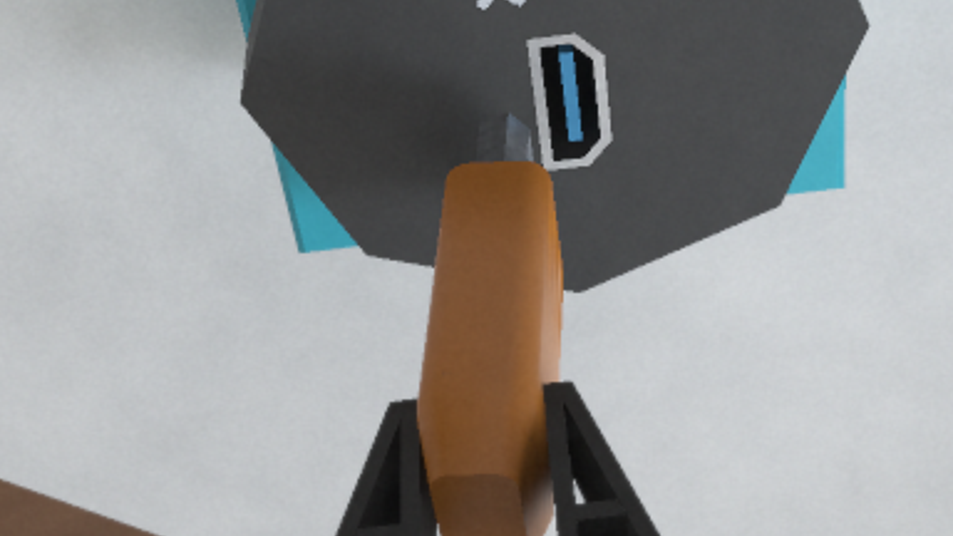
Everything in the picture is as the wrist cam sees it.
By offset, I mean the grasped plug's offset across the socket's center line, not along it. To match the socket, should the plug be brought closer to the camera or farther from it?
Closer

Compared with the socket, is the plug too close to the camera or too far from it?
Too far

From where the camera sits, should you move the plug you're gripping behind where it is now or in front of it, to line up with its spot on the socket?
In front

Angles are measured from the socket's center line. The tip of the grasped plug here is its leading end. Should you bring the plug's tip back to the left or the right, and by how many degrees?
The left, 7°

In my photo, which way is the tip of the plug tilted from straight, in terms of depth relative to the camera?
Toward the camera

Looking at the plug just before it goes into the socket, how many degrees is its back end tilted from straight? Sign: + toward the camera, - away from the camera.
-2°

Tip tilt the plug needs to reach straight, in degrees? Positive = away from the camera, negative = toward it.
+2°

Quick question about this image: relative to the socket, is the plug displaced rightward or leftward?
It's displaced leftward.

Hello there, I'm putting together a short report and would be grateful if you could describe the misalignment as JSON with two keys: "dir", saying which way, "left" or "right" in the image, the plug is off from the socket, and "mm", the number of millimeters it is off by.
{"dir": "left", "mm": 6.7}
